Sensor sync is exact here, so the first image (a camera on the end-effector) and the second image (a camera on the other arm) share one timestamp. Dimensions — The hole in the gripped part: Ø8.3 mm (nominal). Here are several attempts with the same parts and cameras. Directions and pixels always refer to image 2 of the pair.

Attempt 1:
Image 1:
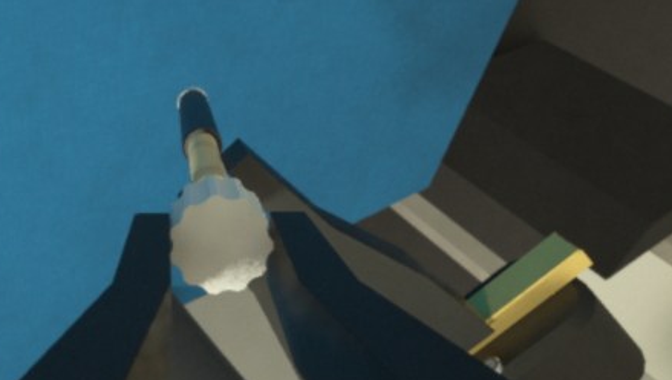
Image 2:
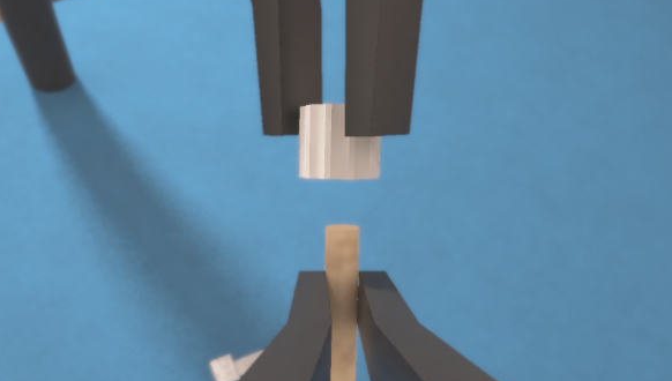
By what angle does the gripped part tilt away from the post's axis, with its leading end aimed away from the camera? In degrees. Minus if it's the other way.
-2
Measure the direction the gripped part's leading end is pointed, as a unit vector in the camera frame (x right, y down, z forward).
[-0.01, 0.98, 0.22]

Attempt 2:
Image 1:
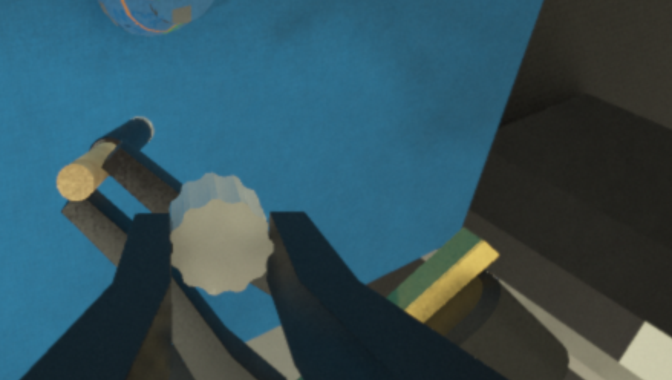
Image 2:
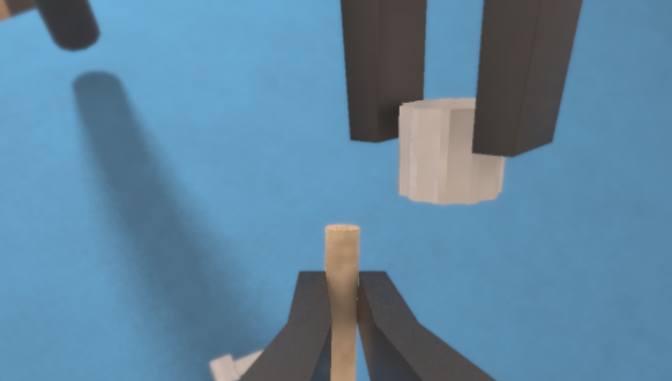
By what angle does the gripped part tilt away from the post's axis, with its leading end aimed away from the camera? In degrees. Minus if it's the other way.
9
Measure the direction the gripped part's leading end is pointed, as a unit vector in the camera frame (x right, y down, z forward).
[0.06, 0.92, 0.39]
